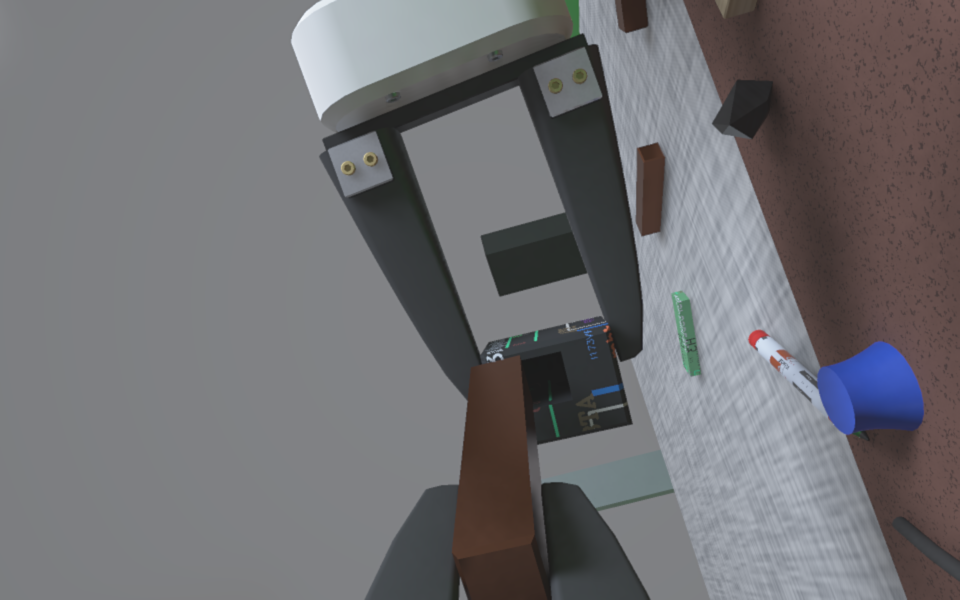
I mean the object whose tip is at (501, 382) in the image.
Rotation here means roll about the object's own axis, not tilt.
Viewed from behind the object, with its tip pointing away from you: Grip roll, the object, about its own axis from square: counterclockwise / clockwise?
Counterclockwise
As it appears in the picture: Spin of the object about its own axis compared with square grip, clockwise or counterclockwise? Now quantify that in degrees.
13° counterclockwise
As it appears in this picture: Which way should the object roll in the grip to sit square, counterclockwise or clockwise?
Clockwise
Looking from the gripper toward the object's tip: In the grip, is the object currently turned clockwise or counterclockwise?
Counterclockwise
